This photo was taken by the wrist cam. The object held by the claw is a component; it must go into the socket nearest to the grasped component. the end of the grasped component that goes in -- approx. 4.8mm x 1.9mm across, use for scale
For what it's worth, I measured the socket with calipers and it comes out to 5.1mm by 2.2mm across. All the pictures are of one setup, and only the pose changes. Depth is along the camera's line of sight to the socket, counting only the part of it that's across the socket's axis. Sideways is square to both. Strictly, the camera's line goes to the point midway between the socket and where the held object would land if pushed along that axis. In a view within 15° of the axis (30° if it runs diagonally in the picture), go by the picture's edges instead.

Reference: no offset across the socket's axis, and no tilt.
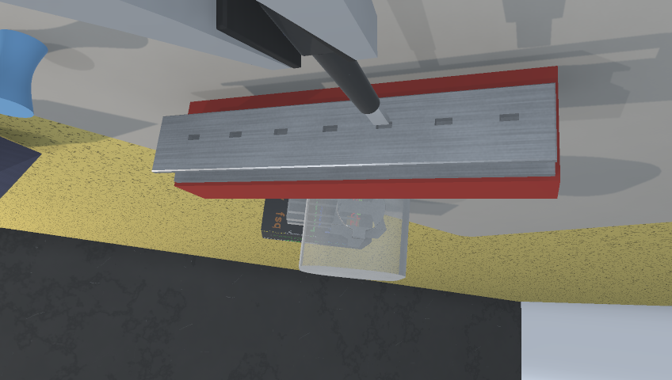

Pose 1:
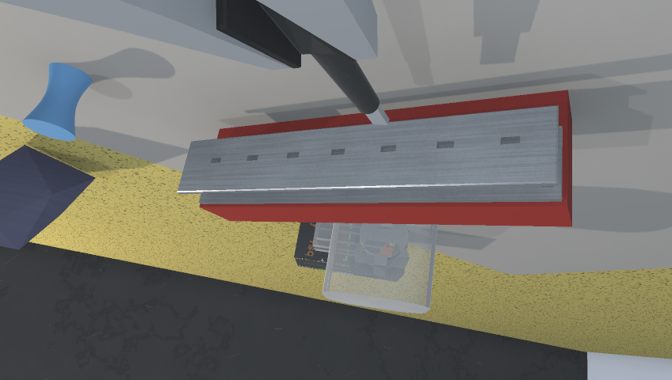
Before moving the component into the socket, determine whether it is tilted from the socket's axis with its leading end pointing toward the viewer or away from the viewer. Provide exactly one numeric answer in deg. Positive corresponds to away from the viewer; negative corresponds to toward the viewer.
+8

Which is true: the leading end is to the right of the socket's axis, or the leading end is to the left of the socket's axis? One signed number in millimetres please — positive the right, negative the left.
+3.7

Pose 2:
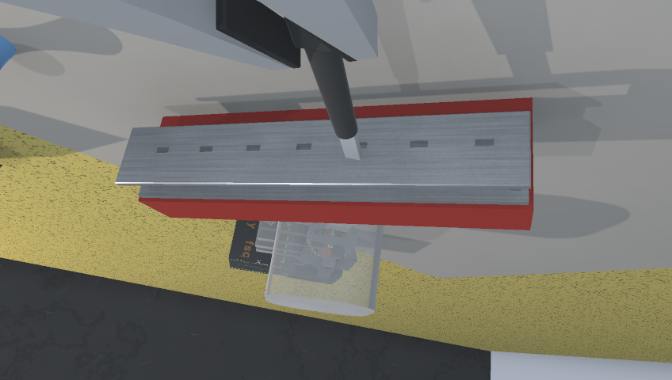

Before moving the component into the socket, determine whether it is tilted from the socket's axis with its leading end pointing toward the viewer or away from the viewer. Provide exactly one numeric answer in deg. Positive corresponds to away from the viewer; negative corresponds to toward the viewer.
-5

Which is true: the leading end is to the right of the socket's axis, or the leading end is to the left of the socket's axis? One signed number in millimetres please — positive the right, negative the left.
-3.0

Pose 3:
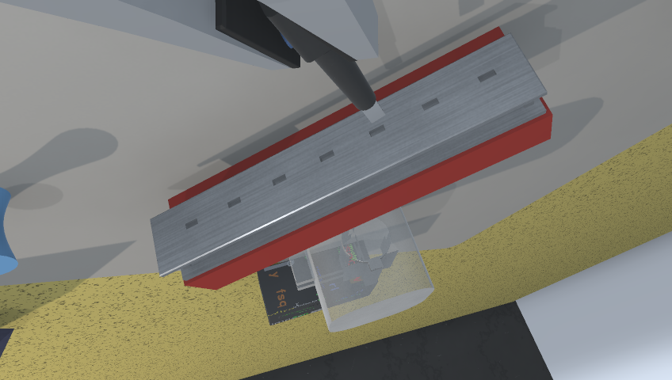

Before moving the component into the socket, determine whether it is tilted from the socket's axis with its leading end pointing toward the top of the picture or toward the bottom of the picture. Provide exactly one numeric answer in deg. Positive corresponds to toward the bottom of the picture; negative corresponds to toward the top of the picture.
-2

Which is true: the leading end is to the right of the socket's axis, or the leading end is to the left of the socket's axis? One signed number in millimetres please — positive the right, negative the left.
+1.6
